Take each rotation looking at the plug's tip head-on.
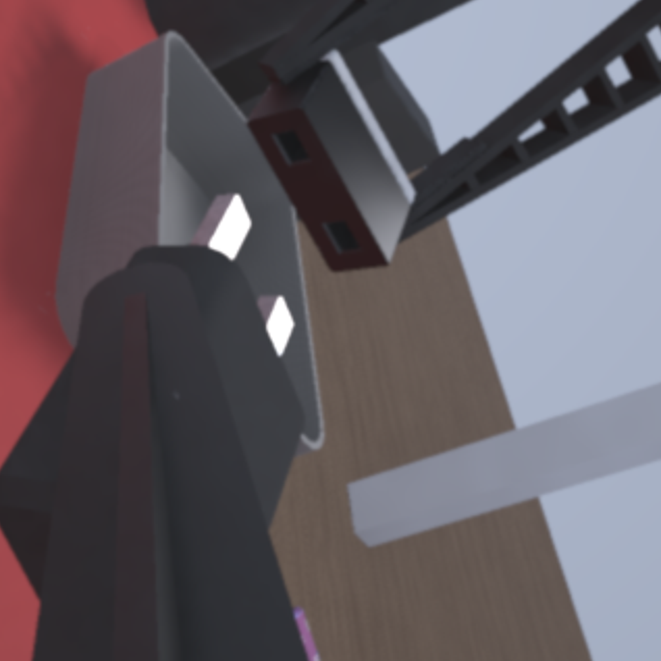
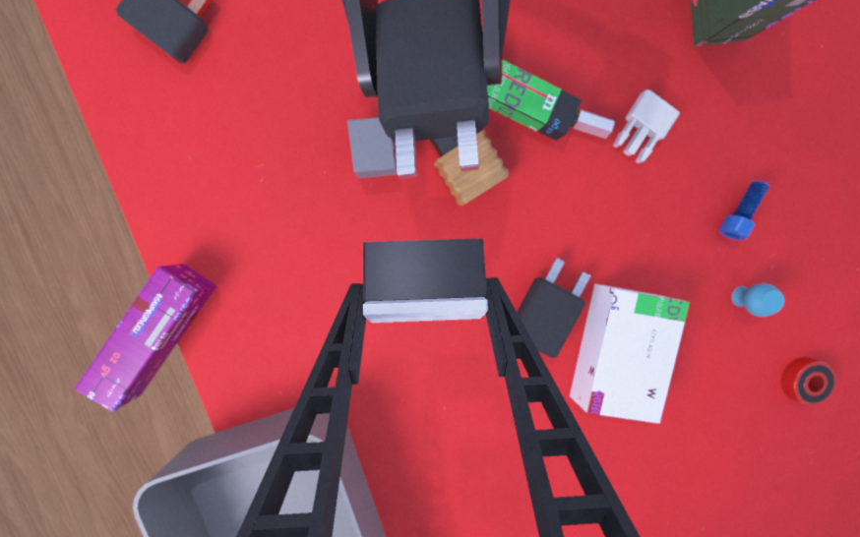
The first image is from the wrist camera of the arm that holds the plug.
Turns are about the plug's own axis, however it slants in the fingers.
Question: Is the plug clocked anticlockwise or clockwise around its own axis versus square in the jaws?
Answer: Clockwise
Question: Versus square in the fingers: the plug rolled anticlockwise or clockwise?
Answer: Clockwise
